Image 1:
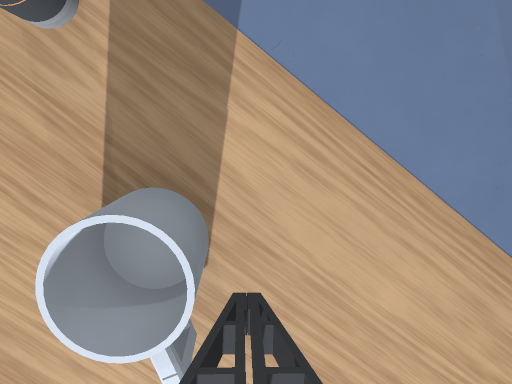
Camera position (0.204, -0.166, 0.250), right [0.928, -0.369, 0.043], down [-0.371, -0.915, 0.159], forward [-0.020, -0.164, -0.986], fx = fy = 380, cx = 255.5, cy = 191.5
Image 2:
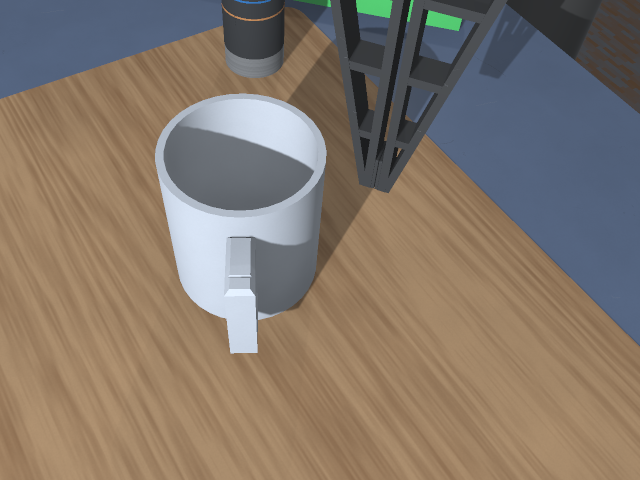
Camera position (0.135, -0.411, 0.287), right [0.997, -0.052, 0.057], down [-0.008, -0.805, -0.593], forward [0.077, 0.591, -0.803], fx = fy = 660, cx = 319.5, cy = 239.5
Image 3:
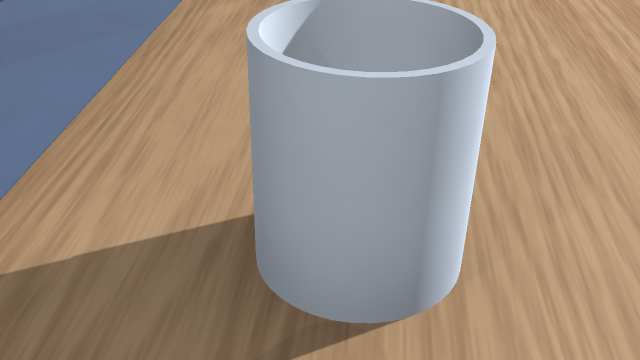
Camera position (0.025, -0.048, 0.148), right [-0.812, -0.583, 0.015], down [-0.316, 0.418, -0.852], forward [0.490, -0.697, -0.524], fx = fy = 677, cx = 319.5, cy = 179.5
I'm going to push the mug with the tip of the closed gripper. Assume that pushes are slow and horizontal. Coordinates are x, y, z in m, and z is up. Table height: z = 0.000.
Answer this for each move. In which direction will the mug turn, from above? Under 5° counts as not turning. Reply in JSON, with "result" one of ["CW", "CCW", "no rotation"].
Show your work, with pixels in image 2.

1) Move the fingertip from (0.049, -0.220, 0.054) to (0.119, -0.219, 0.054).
Center of mass: (245, 229)
Path: (74, 206) to (232, 204)
The line of the push goes through the center of mass.
That leaves almost no lever to turn it.
Answer: {"result": "no rotation"}
